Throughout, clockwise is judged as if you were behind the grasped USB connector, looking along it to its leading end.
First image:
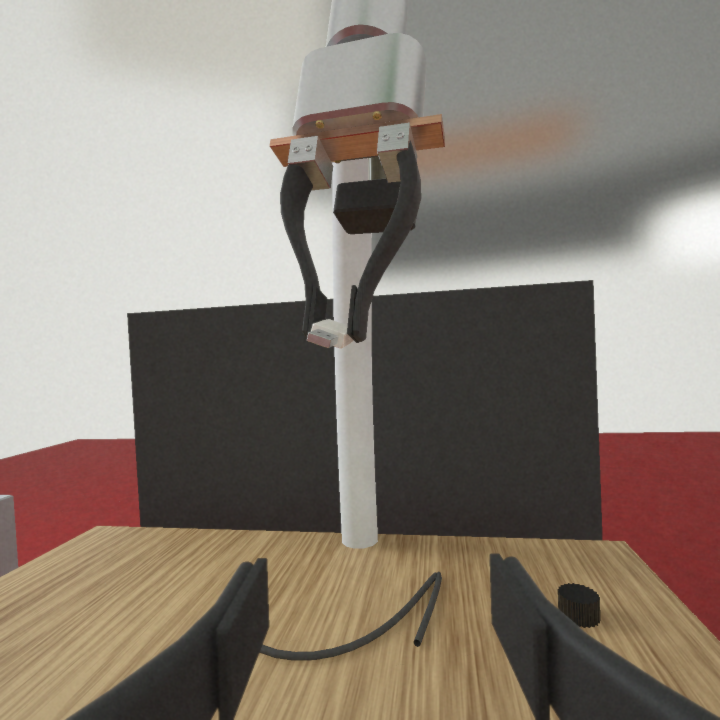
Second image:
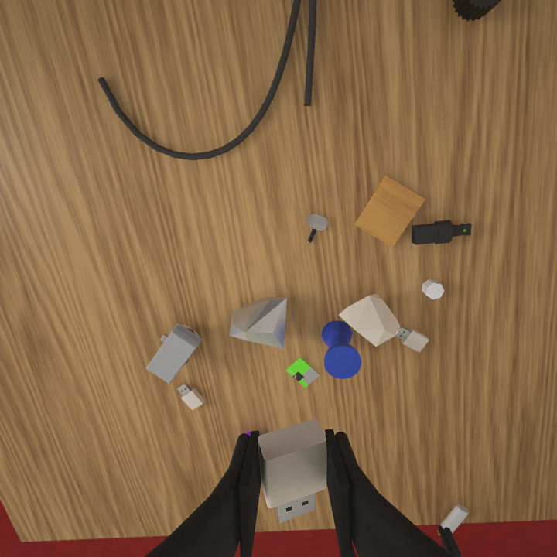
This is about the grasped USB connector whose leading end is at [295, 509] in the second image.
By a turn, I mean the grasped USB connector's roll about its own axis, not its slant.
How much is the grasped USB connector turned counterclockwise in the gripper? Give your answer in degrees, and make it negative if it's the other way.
18
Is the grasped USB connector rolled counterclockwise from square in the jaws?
yes
